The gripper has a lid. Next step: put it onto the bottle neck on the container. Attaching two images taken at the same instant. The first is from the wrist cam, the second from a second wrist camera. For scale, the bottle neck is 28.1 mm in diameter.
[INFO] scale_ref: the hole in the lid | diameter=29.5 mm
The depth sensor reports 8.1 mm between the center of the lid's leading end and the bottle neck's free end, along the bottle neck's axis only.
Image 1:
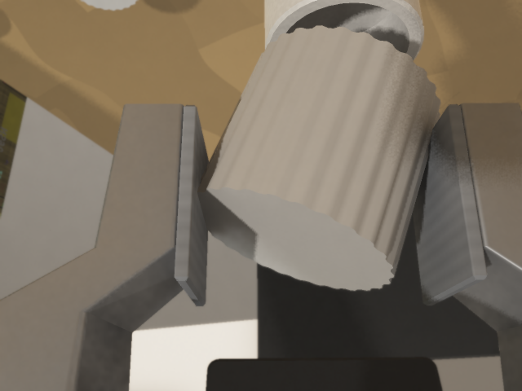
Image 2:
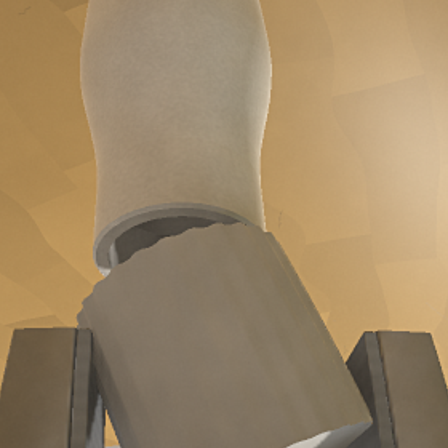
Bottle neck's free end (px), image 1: (343, 51)
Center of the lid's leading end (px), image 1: (344, 96)
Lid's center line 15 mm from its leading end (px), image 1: (317, 166)
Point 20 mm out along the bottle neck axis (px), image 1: (351, 147)
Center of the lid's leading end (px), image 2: (181, 295)
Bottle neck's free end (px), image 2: (180, 259)
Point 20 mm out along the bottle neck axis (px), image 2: (182, 375)
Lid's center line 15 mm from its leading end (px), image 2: (221, 381)
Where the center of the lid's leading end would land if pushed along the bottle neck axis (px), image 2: (180, 250)
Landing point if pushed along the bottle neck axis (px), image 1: (341, 60)
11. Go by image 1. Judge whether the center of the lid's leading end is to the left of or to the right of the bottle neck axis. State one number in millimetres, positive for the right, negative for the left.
-0.5
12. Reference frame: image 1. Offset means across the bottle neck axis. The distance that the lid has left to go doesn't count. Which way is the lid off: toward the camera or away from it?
Away from the camera, 2.5 mm.
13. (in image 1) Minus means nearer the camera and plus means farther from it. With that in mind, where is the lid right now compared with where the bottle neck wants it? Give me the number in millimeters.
+2.5 mm
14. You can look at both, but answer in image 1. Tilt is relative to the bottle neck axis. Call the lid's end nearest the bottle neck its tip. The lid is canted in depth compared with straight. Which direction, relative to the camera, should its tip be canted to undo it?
Toward the camera
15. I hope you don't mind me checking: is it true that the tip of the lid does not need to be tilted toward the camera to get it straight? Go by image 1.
No
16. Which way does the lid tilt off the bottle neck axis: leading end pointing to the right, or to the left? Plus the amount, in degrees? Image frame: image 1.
Right, 21 degrees
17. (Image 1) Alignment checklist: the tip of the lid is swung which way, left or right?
right
